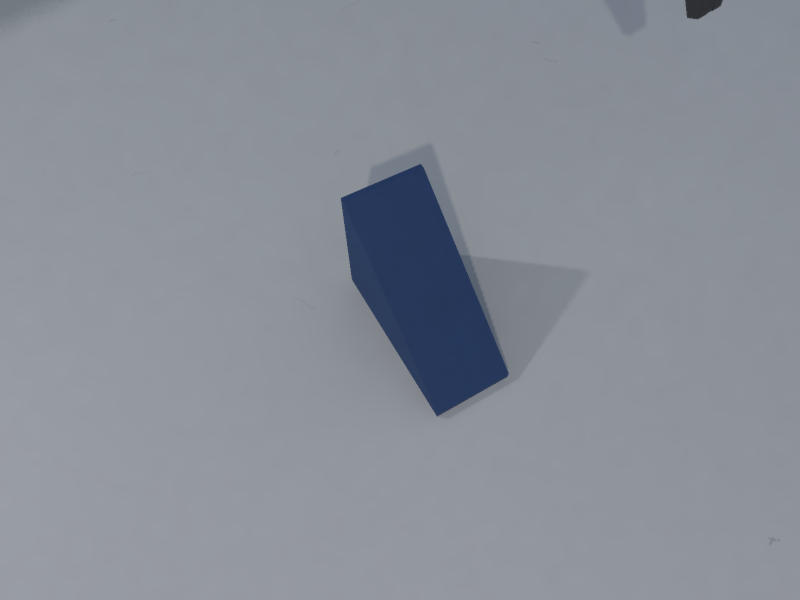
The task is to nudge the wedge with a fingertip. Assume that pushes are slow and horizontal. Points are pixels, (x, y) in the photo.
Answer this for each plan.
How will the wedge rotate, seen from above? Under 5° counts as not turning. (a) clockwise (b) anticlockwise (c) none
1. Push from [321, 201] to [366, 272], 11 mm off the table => b
